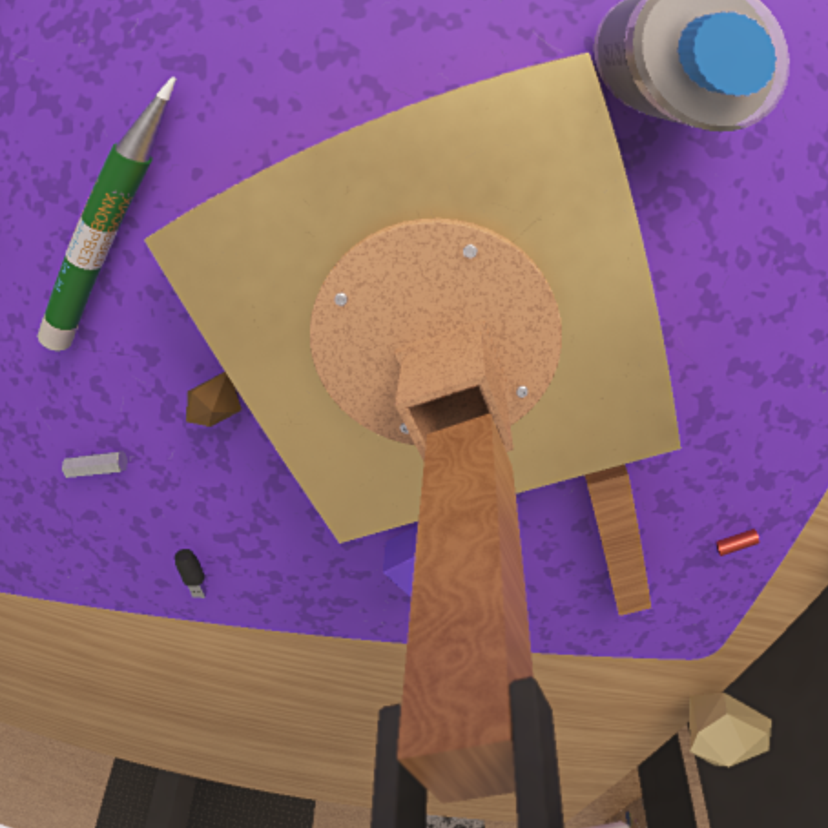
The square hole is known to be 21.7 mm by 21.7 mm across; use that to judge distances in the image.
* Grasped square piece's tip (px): (470, 450)
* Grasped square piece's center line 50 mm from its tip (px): (471, 572)
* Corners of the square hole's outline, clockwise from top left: (408, 409), (478, 387), (502, 445), (435, 465)
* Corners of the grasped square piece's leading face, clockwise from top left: (426, 434), (490, 413), (512, 466), (451, 485)
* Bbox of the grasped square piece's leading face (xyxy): [426, 413, 512, 485]
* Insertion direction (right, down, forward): [0.00, -0.70, 0.72]
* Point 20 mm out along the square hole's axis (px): (456, 468)
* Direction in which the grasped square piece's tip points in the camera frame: [0.02, -0.66, 0.75]
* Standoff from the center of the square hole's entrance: 8.8 mm
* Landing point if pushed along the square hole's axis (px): (469, 433)
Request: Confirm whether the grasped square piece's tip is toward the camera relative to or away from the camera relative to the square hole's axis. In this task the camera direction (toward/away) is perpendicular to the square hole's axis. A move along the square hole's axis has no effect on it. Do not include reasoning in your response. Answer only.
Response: Away
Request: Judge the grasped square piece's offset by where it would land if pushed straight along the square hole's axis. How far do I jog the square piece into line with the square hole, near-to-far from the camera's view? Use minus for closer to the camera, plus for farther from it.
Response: -2.2 mm
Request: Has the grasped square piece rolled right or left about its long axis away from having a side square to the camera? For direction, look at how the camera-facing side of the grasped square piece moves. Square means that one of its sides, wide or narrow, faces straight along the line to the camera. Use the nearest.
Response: Left
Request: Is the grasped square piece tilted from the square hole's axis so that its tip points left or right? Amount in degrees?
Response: Right, 1.0°
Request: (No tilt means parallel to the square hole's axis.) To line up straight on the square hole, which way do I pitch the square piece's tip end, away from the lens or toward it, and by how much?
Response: Toward the lens, 2.9°
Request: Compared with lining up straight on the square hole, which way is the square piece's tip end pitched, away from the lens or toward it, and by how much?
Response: Away from the lens, 2.9°
